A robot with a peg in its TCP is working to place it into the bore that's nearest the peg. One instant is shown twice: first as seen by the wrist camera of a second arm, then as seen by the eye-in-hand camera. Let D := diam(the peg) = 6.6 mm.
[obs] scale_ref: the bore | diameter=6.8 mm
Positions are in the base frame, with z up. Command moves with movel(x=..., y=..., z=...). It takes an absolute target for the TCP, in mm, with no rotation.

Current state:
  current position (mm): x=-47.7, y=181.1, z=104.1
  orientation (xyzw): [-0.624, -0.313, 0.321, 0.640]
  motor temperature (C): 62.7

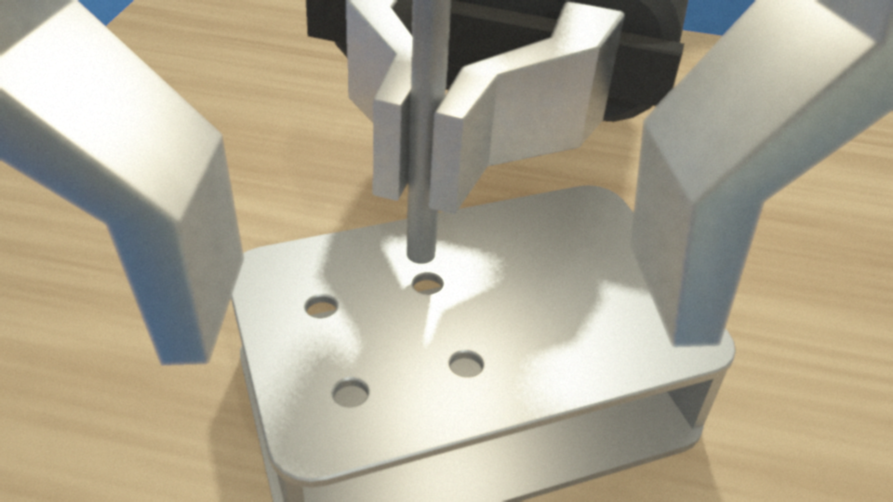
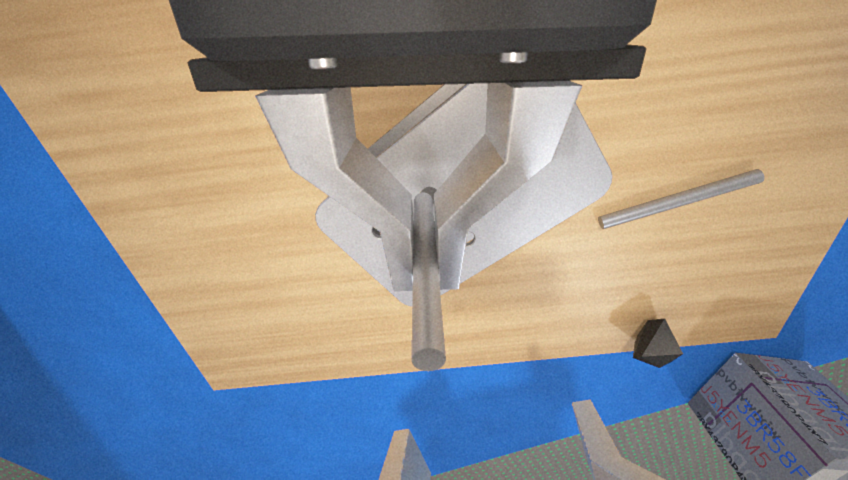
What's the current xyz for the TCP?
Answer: x=-47.7, y=181.1, z=104.1

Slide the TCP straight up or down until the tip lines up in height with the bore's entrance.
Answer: movel(x=-47.7, y=181.1, z=97.2)

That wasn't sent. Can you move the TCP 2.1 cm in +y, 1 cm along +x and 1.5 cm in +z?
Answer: movel(x=-37.7, y=202.1, z=119.1)
